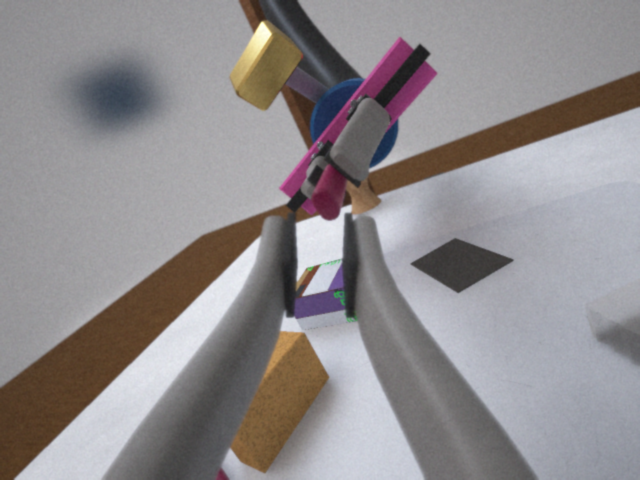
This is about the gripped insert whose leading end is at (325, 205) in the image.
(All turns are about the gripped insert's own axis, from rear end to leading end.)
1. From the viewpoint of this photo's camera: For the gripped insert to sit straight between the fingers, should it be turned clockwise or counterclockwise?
counterclockwise
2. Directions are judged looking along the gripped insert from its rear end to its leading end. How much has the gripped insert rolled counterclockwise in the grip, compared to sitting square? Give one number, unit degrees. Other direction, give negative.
+19
